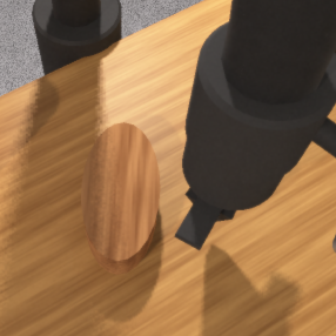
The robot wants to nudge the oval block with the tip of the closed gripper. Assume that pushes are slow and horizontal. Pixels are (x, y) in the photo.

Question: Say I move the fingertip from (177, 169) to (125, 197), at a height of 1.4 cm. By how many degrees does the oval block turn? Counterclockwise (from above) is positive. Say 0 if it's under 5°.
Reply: 0
